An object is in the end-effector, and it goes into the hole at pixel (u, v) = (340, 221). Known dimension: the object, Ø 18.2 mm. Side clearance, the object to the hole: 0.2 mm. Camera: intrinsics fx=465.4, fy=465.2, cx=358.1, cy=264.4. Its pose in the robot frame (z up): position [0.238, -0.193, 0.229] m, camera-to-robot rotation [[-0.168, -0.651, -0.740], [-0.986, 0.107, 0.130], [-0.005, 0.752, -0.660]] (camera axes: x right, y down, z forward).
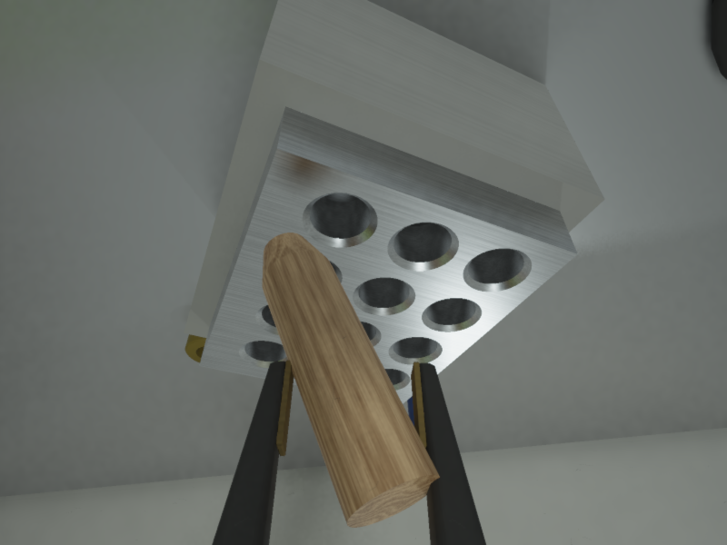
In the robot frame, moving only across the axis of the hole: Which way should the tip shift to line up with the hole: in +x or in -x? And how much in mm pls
-x, 7.8 mm

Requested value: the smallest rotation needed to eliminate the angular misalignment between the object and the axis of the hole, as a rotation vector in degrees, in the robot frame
[-23, 3, 0]

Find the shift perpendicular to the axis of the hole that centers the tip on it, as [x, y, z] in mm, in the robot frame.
[-7.8, -12.8, 0.0]

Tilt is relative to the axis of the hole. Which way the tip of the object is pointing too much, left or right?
It points too much to the left.

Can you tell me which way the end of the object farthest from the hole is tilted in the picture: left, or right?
Right

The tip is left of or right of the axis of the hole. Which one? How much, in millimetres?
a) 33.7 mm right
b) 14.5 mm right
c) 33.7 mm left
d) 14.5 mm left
d

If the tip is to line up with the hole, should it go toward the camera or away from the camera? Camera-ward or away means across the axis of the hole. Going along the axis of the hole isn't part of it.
Away

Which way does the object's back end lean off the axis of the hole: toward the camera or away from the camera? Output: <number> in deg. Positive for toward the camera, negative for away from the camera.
5

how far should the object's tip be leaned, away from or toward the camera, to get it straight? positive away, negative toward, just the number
-5°
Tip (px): (285,249)
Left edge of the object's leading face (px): (263,253)
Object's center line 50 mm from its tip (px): (357,415)
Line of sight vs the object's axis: 46°
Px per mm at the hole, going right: 3.3
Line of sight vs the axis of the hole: 44°
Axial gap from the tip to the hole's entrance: 16.8 mm
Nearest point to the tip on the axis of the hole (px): (338,263)
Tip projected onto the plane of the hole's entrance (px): (291,207)
